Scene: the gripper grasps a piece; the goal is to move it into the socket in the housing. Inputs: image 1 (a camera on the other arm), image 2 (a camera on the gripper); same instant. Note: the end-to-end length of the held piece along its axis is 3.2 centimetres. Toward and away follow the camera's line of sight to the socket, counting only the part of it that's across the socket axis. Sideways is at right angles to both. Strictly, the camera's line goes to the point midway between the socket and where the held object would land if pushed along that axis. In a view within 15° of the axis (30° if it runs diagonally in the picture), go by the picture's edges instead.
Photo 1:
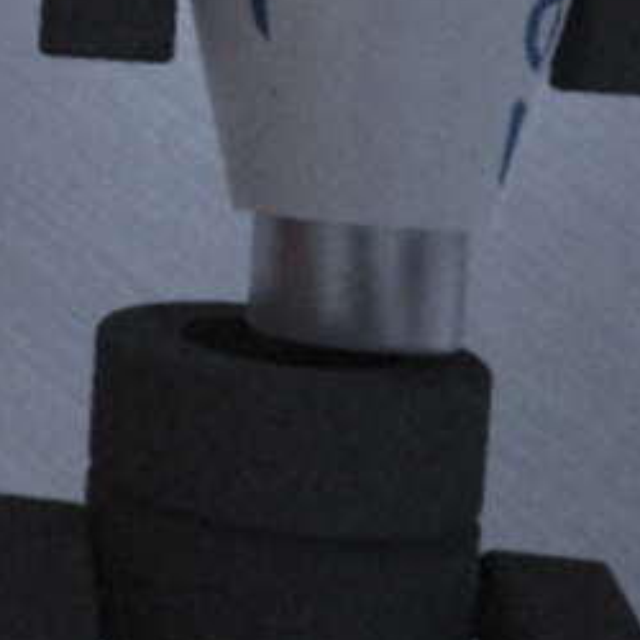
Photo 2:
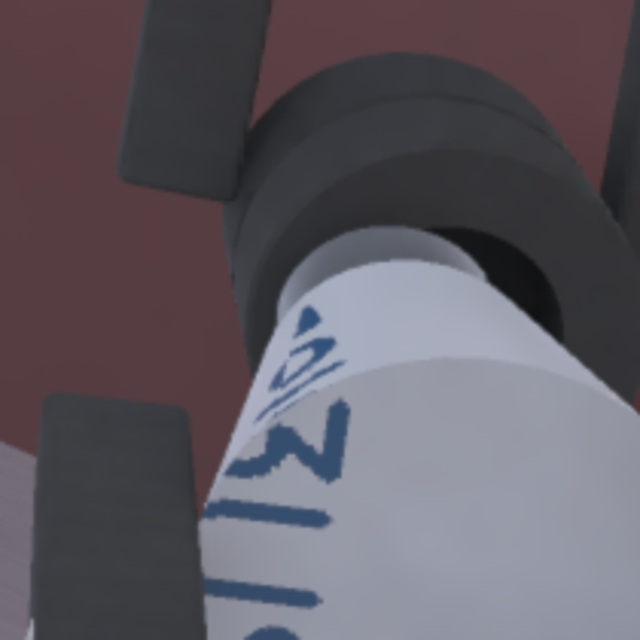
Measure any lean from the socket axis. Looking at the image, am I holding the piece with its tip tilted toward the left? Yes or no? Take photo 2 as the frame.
No
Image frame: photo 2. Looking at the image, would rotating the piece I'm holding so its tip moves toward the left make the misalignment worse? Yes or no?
No
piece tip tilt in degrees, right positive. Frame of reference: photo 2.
3
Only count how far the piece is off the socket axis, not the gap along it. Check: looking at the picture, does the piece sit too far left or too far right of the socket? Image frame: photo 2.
Too far left
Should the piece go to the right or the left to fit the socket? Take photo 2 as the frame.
It should go to the right.
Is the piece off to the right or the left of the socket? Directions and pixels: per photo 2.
It's off to the left.
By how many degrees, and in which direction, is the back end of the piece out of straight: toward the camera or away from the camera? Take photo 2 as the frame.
5°, away from the camera
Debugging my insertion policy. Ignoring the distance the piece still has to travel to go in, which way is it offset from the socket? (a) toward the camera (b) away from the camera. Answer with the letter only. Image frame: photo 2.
a
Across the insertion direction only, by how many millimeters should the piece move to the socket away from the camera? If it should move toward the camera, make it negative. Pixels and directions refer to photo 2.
+2.8 mm
